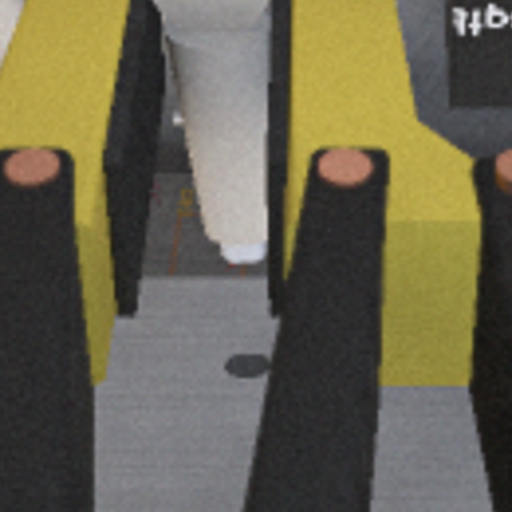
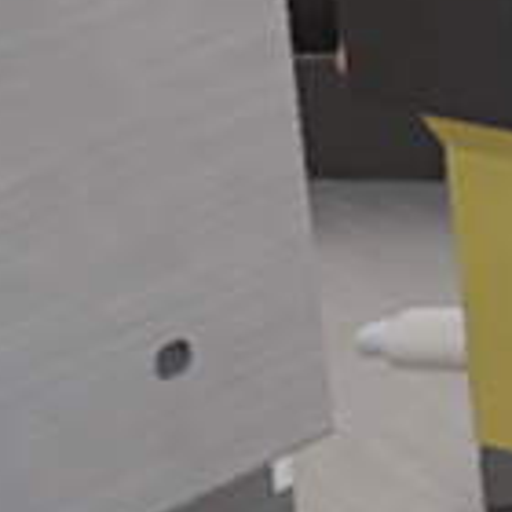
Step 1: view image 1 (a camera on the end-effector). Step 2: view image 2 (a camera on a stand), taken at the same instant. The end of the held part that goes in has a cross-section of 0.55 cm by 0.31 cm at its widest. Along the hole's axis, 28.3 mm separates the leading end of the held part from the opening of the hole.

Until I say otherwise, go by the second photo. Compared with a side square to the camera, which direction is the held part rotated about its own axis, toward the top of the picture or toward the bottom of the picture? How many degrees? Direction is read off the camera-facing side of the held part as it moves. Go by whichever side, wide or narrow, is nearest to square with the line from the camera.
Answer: down, 20°
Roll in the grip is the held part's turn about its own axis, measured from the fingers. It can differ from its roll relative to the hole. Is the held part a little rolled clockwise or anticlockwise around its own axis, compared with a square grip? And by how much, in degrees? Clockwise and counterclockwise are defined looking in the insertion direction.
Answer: 0°
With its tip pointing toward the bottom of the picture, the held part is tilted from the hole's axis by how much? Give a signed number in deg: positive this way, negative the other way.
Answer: 3
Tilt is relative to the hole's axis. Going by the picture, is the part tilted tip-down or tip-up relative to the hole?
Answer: tip-down
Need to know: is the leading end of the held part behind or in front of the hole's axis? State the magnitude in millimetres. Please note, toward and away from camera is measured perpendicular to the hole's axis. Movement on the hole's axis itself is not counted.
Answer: in front, 4 mm
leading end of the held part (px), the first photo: x=244, y=253
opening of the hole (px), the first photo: x=247, y=365
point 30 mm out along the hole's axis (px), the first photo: x=230, y=213
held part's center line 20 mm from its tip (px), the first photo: x=231, y=143
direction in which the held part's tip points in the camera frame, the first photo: [0.05, 0.75, 0.66]
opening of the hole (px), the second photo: x=173, y=359
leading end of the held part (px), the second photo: x=368, y=338
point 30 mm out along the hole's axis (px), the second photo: x=398, y=382
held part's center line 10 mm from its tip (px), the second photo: x=446, y=341
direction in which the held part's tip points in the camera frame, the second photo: [-0.82, 0.01, 0.57]
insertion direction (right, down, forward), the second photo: [-0.83, -0.04, 0.55]
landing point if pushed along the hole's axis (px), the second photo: x=156, y=318
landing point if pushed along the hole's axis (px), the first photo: x=259, y=397
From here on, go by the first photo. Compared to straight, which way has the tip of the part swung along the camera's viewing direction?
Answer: Away from the camera
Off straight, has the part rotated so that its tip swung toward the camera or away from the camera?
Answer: Away from the camera
